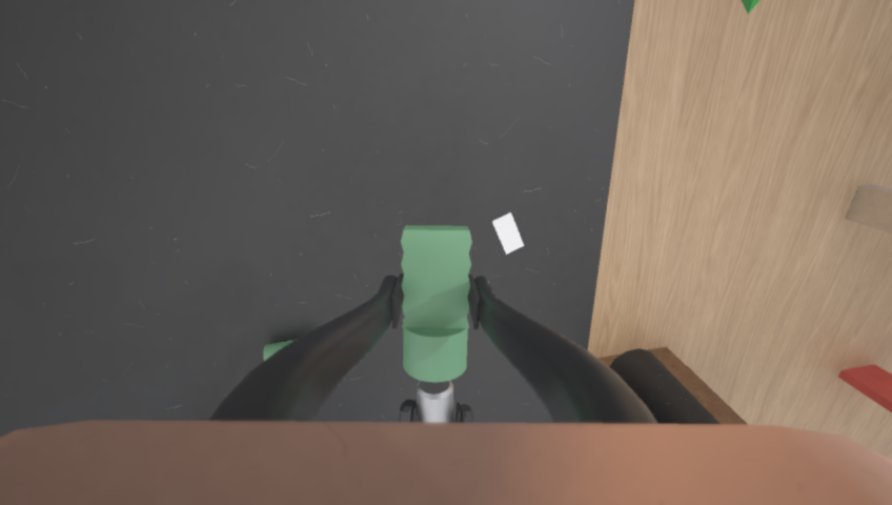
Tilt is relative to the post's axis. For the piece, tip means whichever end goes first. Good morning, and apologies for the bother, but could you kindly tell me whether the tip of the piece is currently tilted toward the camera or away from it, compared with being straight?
Toward

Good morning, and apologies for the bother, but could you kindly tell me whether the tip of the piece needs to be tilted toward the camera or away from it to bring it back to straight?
Away

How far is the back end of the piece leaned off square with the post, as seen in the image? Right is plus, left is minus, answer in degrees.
2°

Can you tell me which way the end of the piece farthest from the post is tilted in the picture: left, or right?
Right

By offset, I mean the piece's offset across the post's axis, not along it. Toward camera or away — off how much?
12.3 mm toward the camera.

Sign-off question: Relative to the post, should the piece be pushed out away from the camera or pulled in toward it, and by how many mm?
Out away from the camera, 12.3 mm

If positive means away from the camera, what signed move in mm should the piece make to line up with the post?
+12.3 mm
